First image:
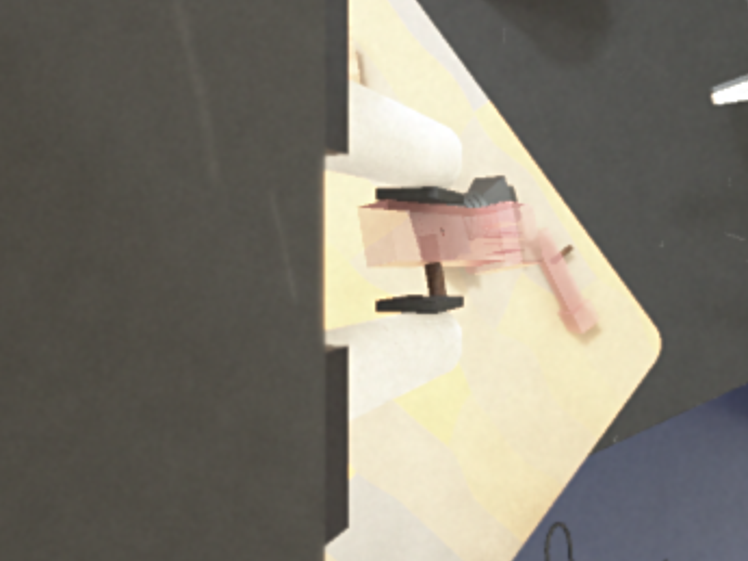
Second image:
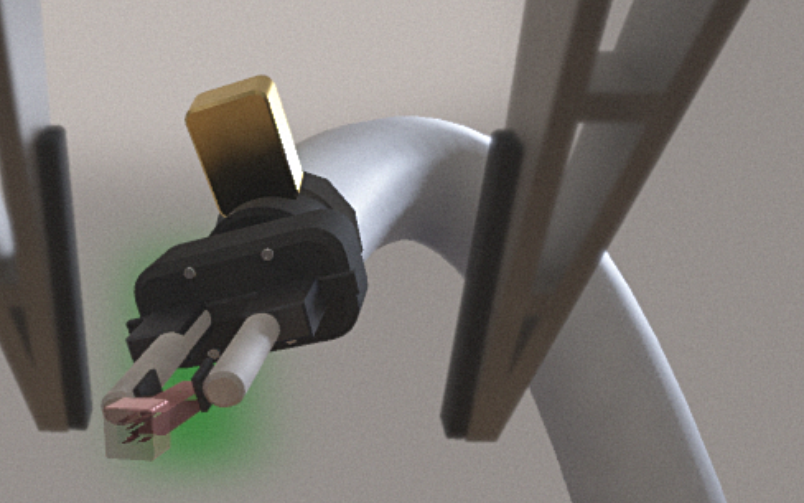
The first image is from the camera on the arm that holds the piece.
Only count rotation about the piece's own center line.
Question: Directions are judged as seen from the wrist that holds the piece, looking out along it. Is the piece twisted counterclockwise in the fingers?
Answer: Yes
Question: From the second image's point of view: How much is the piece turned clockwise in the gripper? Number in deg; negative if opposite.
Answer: +12
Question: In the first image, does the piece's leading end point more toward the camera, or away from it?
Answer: Away
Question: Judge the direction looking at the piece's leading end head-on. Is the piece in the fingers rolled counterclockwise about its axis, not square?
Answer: No
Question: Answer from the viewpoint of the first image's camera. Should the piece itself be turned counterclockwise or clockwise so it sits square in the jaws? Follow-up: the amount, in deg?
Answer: Clockwise, 12 degrees
